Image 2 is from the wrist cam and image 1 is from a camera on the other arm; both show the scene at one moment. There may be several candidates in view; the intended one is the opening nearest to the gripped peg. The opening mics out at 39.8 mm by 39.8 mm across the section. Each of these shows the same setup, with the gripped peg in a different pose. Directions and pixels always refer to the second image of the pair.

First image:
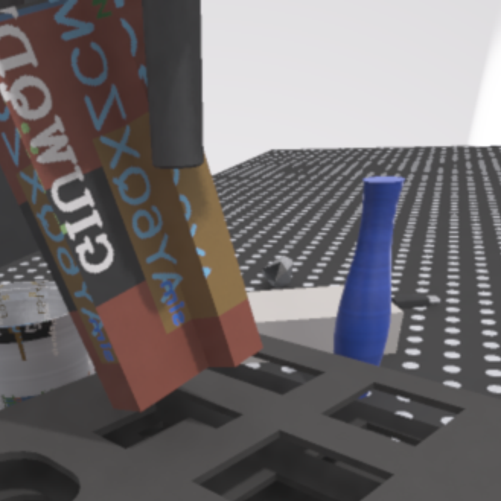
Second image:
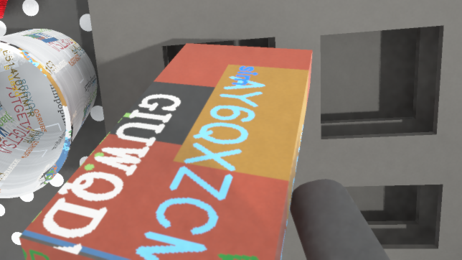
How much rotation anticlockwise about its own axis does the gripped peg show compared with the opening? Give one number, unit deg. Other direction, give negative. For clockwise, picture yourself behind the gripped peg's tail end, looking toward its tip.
-3
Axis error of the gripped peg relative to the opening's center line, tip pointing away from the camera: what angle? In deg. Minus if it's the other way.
-8
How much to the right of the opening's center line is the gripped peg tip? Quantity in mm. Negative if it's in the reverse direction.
+8.0
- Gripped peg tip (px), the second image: (245,101)
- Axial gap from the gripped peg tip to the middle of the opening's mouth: 14.7 mm

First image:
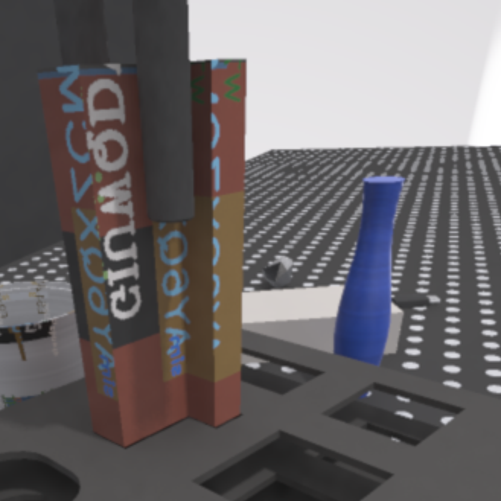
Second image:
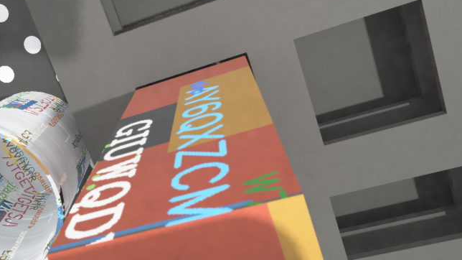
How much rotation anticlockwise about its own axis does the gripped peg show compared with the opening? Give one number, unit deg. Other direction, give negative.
0
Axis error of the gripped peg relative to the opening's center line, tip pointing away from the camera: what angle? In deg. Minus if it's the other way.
0
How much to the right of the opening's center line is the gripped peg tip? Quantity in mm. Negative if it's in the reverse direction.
-0.2
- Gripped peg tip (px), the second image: (206,124)
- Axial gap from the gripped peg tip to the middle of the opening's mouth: 0.2 mm
